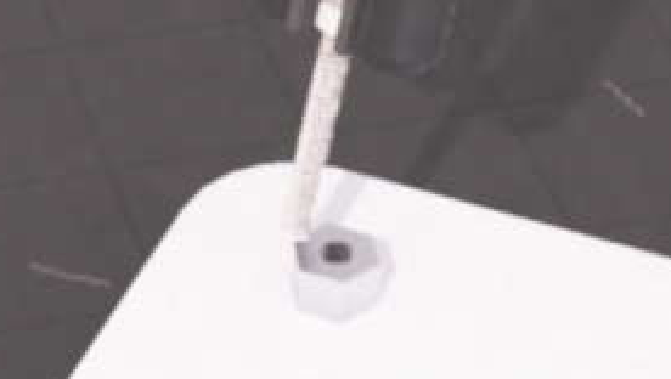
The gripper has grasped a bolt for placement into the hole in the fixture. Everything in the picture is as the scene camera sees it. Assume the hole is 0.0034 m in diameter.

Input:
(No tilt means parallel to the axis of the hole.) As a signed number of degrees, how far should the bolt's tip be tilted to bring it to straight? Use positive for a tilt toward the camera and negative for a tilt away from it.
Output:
-17°

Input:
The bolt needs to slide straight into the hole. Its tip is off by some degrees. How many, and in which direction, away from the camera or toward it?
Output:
17 degrees, toward the camera.

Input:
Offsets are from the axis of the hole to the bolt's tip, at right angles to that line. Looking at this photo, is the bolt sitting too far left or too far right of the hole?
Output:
It's sitting too far left.

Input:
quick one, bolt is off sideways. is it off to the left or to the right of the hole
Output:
to the left

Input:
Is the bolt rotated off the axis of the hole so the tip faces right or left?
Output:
Left

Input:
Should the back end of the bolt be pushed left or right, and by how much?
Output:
Left, 9°
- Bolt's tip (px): (293, 233)
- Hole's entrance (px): (336, 252)
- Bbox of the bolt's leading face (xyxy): [279, 227, 308, 240]
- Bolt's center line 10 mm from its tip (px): (315, 139)
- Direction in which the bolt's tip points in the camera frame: [-0.20, 0.89, 0.41]
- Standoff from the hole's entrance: 1 mm
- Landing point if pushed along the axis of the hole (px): (293, 243)
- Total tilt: 19°
